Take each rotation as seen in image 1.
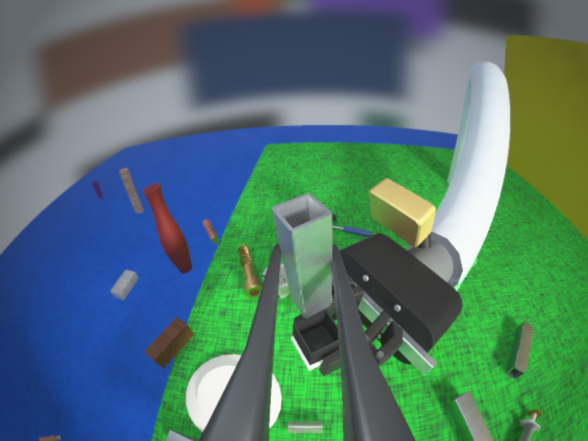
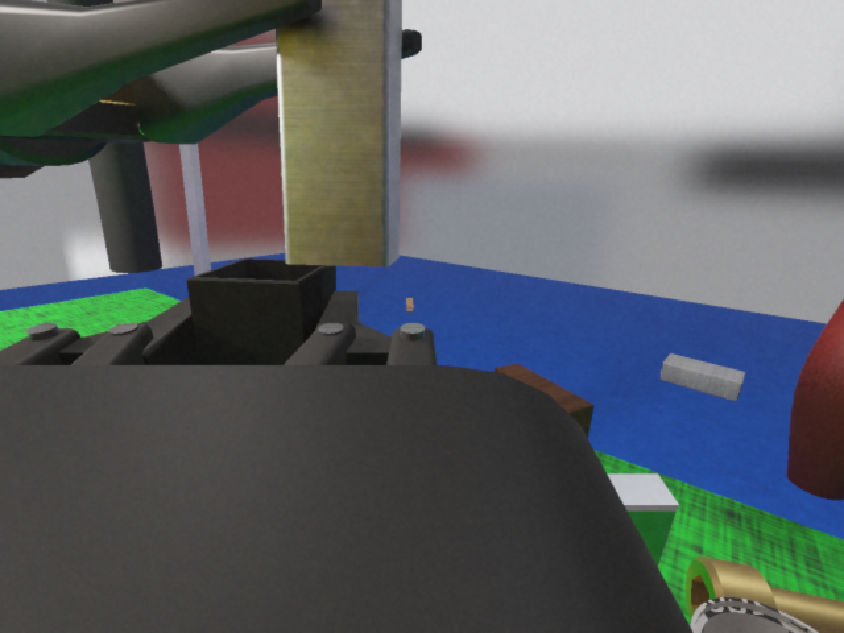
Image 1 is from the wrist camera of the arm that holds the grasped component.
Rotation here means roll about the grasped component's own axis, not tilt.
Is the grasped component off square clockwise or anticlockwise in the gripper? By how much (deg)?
anticlockwise, 29 degrees
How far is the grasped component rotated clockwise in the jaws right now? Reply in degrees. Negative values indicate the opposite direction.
-29
